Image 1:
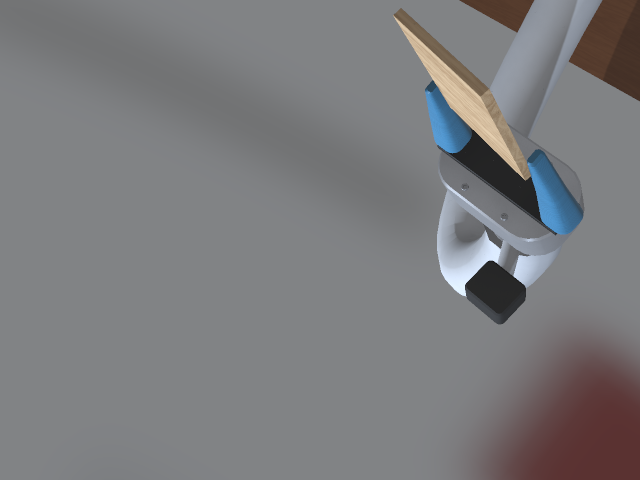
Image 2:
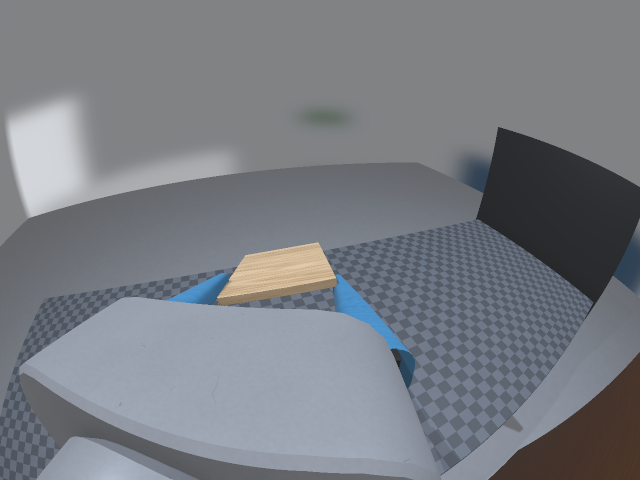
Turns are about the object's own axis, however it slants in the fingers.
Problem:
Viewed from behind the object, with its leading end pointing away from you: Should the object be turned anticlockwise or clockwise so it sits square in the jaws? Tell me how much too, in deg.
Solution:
9° clockwise
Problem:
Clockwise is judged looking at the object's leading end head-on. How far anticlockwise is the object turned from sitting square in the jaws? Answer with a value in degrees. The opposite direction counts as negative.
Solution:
-9
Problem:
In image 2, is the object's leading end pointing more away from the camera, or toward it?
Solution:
away
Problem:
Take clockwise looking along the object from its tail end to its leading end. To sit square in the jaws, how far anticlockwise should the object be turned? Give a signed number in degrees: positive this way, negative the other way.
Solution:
-9
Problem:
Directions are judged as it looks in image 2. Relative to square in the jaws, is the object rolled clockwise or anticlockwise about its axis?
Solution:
anticlockwise
